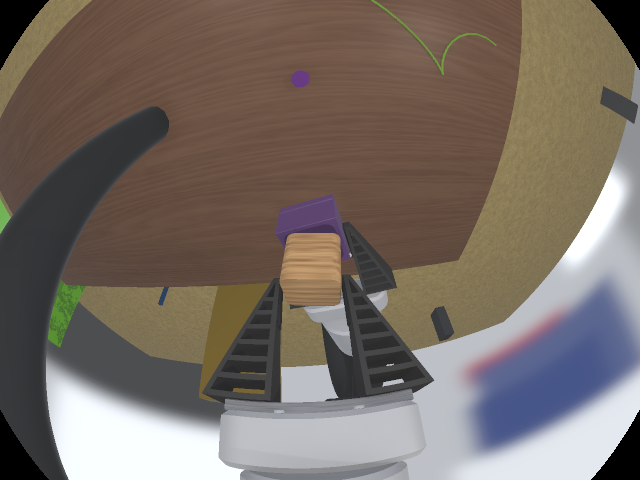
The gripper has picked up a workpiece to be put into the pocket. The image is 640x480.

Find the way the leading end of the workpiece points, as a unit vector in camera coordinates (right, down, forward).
[0.04, -0.75, 0.66]

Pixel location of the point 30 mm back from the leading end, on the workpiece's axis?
(312, 284)

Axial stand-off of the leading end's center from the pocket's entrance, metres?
0.0029 m

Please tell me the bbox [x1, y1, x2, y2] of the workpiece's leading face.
[286, 232, 339, 264]

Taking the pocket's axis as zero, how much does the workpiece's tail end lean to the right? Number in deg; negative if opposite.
-3

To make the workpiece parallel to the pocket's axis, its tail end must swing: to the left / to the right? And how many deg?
Right, 3°

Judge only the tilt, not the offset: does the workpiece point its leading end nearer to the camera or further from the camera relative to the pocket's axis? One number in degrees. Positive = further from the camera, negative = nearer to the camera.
-5

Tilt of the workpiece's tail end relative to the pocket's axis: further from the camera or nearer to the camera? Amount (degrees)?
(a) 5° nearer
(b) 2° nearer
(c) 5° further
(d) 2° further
c

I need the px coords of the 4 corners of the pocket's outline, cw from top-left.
(280, 235), (332, 222), (345, 257), (300, 268)

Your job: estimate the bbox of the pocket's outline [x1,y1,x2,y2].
[280, 222, 345, 268]

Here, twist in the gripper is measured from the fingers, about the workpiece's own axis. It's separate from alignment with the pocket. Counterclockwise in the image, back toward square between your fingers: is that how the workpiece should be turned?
No

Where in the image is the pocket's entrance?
(314, 247)

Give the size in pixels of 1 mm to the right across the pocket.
1.3

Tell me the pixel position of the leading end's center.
(314, 249)

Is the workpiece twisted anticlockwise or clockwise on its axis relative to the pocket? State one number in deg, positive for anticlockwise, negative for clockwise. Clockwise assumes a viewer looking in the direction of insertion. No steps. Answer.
-15

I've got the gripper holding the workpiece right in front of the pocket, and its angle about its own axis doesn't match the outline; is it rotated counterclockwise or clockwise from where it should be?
It's rotated 15° clockwise from where it should be.

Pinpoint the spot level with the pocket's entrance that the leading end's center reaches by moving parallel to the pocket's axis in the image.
(314, 247)
